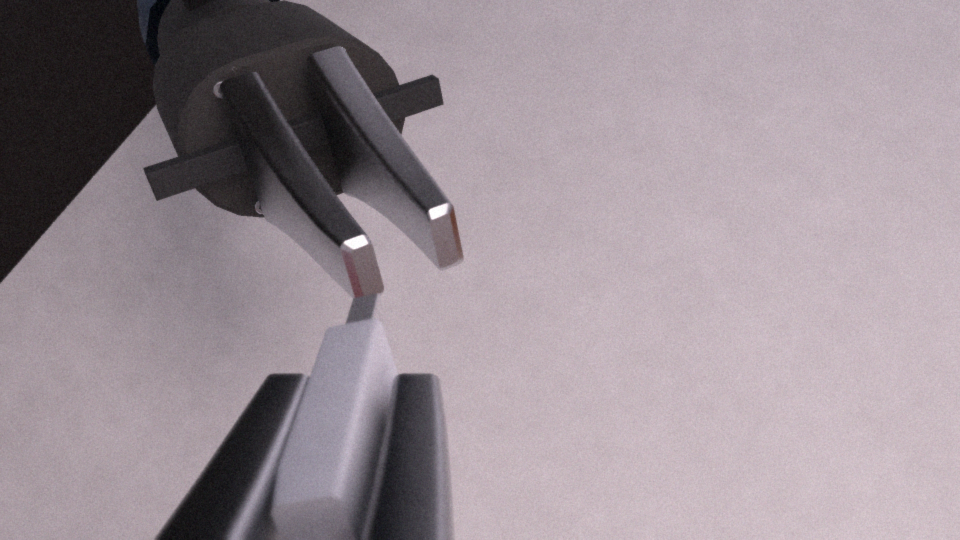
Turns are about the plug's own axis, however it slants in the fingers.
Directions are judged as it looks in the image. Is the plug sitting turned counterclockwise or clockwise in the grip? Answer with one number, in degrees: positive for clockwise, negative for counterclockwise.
-12

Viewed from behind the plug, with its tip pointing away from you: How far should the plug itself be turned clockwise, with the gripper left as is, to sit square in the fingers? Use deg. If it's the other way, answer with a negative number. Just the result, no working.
12
